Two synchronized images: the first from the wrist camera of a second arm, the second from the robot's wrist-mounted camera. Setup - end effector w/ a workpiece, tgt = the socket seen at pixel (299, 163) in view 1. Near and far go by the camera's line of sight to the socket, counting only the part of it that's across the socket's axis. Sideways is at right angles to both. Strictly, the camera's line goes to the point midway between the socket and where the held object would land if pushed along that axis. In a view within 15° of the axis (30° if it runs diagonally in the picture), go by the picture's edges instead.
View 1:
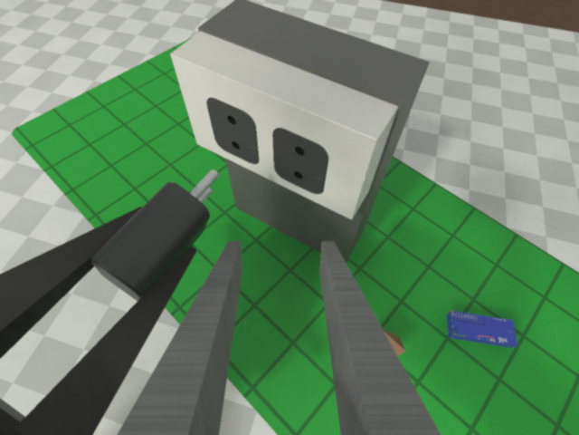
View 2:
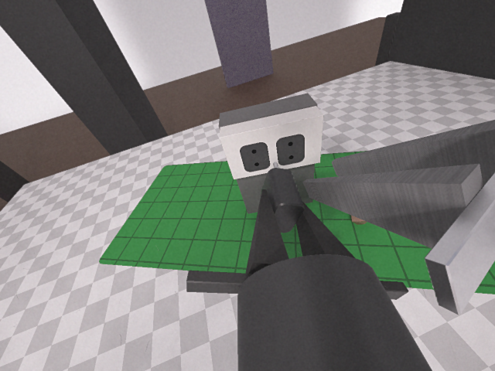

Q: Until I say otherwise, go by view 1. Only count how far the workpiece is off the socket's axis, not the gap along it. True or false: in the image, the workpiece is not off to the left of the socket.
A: False

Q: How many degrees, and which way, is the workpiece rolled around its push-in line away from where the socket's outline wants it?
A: 23° clockwise.
